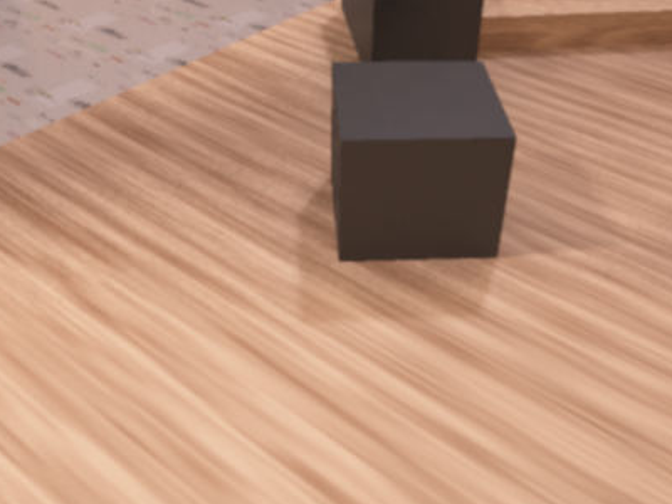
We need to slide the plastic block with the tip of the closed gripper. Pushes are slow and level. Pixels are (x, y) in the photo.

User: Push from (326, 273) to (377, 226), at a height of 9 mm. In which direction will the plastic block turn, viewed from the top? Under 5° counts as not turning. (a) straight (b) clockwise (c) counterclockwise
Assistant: b
